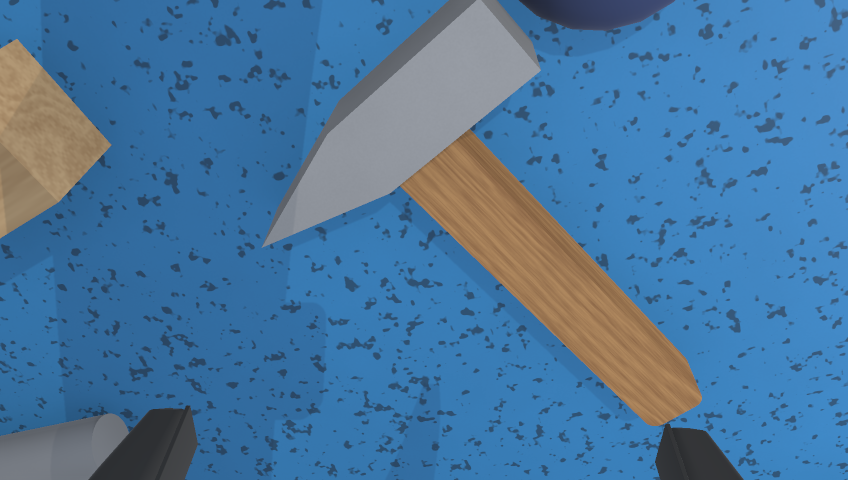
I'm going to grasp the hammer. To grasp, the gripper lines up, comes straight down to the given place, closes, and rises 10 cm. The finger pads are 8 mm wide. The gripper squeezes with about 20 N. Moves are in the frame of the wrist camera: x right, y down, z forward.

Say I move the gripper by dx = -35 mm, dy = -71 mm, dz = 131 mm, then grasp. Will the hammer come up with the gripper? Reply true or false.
false

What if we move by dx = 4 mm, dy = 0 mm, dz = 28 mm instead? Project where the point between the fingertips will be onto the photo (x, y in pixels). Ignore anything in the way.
[445, 394]

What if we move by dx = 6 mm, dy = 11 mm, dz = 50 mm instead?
[453, 425]
